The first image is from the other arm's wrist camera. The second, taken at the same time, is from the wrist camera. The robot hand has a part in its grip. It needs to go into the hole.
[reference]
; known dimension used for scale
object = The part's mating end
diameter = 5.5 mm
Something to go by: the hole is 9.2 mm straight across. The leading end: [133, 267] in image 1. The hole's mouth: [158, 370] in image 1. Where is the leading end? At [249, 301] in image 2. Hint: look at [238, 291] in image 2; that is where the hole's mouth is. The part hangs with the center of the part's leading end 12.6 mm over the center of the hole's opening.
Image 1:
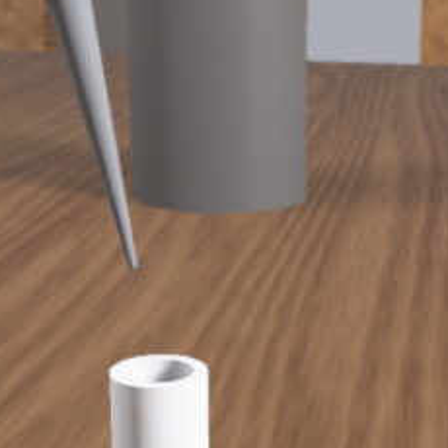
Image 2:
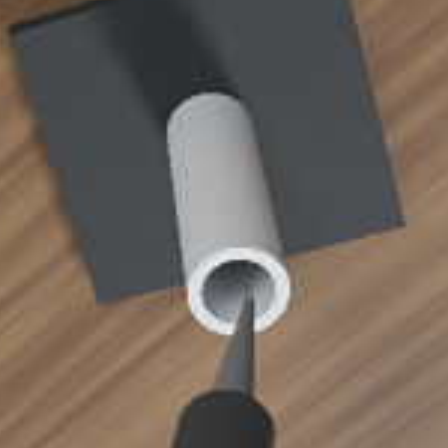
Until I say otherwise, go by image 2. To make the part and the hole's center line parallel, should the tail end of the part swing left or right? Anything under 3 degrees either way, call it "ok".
Right

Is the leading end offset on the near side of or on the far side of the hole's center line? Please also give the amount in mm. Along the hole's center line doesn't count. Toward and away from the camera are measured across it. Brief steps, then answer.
Image 2: leading end at [249, 301], hole at [238, 291]
Image 1: leading end at [133, 267], hole at [158, 370]
Let g be the gap along the axis, d the offset away from image 2's camera, and s the offset to the right in image 2
s ≈ 1.1 mm
In image 2 it looks 1.3 mm out along the axis: 0.47 g + 0.88 d = 1.3
In image 1 it looks 13.5 mm out along the axis: 0.94 g - 0.24 d + 0.23 s = 13.5
Solving: g = 12.7 mm, d = -5.3 mm
=> 5.3 mm to the near side

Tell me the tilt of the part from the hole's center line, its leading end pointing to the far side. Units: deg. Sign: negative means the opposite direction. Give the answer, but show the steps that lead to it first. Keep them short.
Leading end at [249, 301]
30 mm back along its center line: [231, 403]
If it were straight, that would be at [276, 438]
The difference has a component of 38.9 px to the near side
At about 8.25 px/mm, that's 38.9 / 8.25 = 4.7 mm
Its tail end leans asin(4.7 / 30) = 9° that way, so its leading end points to the far side
=> +9

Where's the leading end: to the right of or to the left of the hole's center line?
Right

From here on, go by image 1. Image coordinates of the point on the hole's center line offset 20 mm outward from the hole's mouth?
[155, 219]

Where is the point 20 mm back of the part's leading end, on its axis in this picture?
[96, 114]

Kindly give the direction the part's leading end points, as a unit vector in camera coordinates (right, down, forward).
[0.17, 0.94, 0.29]

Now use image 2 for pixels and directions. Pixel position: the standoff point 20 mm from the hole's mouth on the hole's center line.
[253, 372]

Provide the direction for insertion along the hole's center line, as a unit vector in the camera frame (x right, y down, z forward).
[0.14, -0.48, 0.86]

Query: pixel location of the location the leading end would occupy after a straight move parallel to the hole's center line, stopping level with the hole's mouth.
[240, 252]

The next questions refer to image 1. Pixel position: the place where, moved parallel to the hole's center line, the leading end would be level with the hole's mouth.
[136, 359]
